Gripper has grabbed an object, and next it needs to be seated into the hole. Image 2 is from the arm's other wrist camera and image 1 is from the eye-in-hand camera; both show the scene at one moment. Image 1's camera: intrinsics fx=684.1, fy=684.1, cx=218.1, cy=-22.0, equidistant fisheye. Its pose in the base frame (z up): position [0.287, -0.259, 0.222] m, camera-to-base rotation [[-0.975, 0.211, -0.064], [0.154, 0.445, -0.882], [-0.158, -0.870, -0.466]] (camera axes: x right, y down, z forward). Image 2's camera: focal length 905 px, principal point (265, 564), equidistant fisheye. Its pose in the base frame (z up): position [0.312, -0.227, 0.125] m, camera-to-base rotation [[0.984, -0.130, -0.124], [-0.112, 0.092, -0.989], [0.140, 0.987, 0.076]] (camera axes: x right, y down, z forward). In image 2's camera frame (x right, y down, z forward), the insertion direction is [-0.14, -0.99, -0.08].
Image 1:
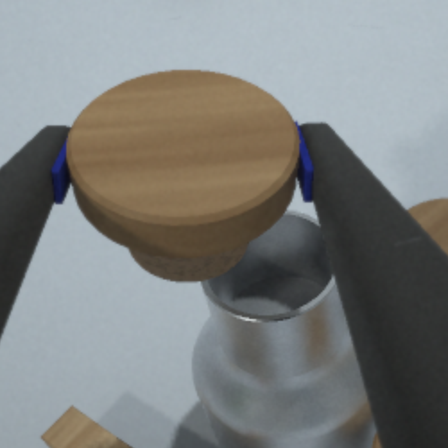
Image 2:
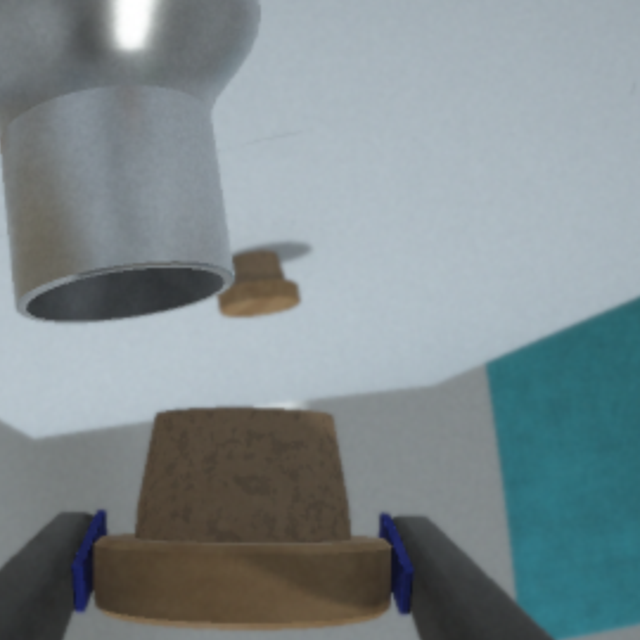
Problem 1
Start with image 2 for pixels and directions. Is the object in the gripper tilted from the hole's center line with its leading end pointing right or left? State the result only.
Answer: Right
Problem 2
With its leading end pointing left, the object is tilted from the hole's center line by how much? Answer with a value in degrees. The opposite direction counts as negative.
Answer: -8.6
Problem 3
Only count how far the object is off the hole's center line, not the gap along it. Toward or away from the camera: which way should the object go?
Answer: Away from the camera
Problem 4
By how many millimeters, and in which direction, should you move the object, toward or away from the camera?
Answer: 8 mm away from the camera
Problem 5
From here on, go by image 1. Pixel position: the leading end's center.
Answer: (187, 234)
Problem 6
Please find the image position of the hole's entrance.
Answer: (270, 261)
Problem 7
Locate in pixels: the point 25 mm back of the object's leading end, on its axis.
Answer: (182, 147)
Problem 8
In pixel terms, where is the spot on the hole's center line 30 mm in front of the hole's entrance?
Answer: (254, 174)
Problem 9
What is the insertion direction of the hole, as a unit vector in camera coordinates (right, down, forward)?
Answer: [0.16, 0.87, 0.47]
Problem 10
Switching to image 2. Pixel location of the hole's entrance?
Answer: (125, 296)
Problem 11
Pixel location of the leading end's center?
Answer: (244, 415)
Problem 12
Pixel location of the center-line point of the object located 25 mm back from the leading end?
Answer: (242, 587)
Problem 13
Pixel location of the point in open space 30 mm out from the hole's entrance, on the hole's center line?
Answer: (151, 486)
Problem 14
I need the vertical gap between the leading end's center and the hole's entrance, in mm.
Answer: 22 mm
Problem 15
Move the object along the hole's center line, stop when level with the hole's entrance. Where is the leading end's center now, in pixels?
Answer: (223, 270)
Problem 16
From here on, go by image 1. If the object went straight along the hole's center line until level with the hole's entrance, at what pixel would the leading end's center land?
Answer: (205, 293)
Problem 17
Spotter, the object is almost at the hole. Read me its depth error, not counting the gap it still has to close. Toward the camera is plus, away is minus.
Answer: +5 mm
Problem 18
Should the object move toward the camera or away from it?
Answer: away
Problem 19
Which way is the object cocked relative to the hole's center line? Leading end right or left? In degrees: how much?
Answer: Left, 8.6°
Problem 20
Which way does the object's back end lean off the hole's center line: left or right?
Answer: Right
